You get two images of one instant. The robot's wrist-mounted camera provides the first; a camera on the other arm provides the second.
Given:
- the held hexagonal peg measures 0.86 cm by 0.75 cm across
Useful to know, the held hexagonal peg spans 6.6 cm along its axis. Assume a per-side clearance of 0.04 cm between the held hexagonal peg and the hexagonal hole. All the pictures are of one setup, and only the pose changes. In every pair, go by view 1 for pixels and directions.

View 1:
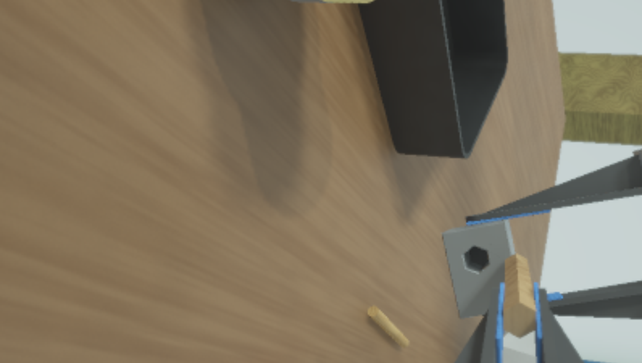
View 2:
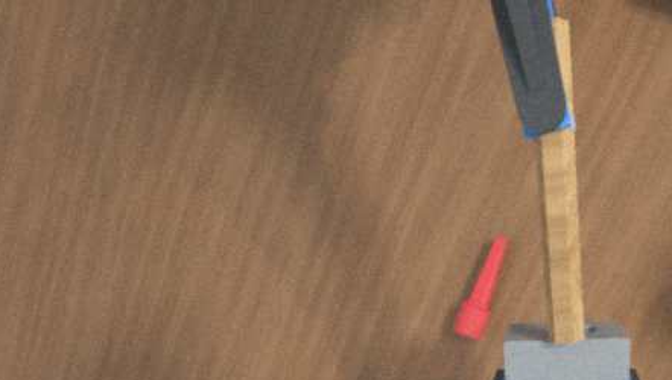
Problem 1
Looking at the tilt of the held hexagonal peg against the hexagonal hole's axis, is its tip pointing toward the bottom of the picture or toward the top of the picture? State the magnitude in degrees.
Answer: up, 2.2 degrees

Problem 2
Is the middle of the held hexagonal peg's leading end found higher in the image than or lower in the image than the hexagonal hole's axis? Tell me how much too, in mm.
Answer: lower, 1.9 mm

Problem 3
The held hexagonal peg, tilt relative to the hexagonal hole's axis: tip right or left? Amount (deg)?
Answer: left, 3.1 degrees

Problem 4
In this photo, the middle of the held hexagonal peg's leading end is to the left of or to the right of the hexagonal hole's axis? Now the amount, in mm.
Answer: right, 13.8 mm
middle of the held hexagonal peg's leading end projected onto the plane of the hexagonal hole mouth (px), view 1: [516, 265]

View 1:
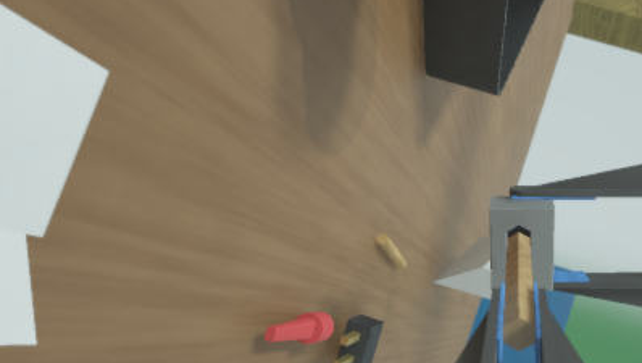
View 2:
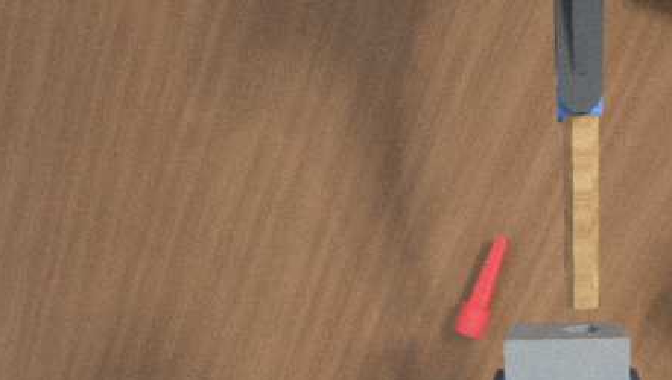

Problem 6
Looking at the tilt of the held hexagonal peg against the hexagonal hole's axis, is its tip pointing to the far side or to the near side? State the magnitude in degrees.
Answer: 0.0 degrees

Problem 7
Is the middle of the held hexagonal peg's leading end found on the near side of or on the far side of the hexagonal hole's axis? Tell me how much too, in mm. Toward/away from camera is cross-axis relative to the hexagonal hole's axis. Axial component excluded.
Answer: 0.0 mm

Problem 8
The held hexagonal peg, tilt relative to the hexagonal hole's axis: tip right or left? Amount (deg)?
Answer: 0.0 degrees

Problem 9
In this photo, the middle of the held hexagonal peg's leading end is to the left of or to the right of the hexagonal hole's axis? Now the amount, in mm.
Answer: 0.0 mm
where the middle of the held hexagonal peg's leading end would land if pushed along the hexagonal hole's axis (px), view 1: [518, 238]

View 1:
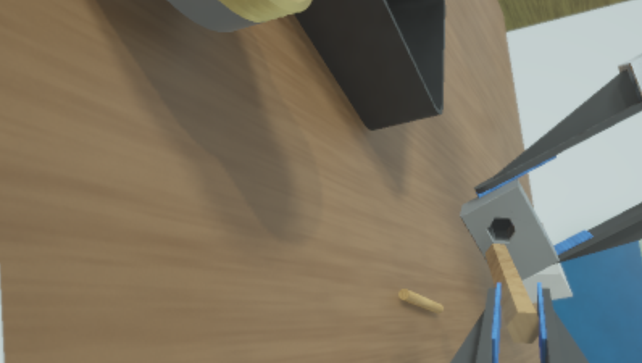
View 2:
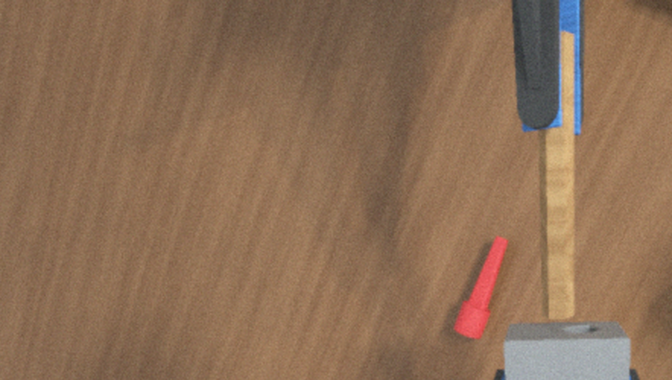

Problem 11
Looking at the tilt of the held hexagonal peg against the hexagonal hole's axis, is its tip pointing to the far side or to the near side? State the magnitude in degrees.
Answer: far side, 2.5 degrees

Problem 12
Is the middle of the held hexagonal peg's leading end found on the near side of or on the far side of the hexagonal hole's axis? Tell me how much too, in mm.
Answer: far side, 7.6 mm

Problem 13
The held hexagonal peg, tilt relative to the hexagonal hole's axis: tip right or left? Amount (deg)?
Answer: left, 4.8 degrees

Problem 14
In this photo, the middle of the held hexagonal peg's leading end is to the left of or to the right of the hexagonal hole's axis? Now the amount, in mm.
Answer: left, 1.9 mm
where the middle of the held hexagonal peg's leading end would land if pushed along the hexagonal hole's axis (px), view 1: [497, 251]

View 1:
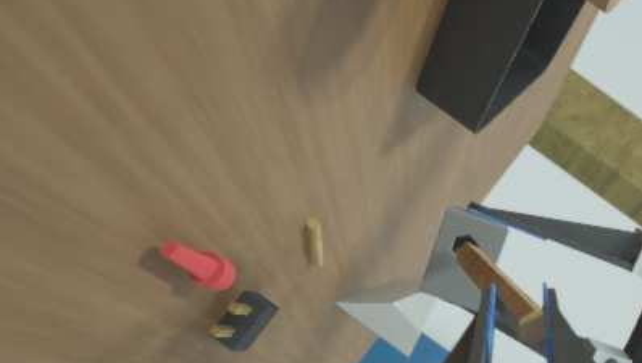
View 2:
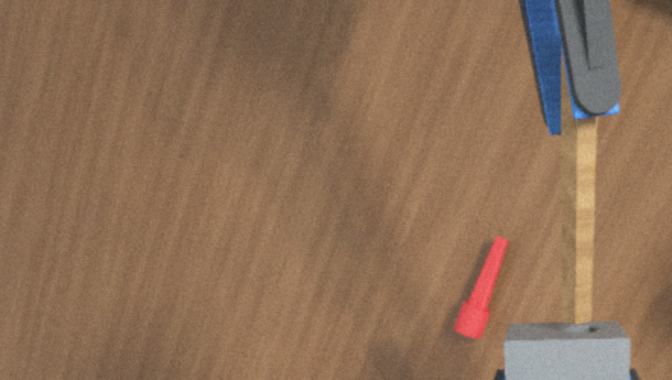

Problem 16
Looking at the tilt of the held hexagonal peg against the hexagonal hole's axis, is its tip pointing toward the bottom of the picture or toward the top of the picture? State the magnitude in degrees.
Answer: up, 5.0 degrees

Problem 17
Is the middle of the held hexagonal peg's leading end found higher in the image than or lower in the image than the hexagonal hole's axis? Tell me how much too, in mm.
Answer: lower, 1.6 mm

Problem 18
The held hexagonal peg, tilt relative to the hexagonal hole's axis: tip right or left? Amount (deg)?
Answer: left, 14.0 degrees

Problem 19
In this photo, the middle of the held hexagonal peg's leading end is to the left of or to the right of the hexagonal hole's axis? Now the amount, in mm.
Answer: right, 0.9 mm
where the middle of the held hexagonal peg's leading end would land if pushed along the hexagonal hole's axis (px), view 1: [467, 252]

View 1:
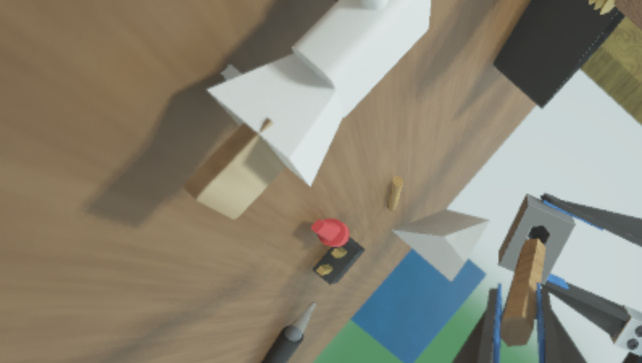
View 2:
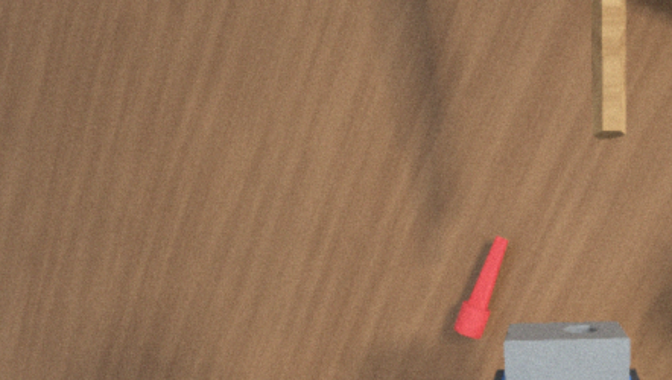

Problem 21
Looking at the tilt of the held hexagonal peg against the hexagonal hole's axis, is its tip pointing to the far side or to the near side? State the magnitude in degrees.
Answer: far side, 4.2 degrees

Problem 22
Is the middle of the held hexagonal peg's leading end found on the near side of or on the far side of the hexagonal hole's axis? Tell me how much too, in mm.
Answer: near side, 11.8 mm

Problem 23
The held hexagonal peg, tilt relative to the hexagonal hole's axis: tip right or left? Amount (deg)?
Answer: right, 6.0 degrees

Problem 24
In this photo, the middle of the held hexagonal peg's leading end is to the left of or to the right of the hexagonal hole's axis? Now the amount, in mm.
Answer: left, 2.9 mm
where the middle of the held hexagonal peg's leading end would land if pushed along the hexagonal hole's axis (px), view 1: [527, 210]
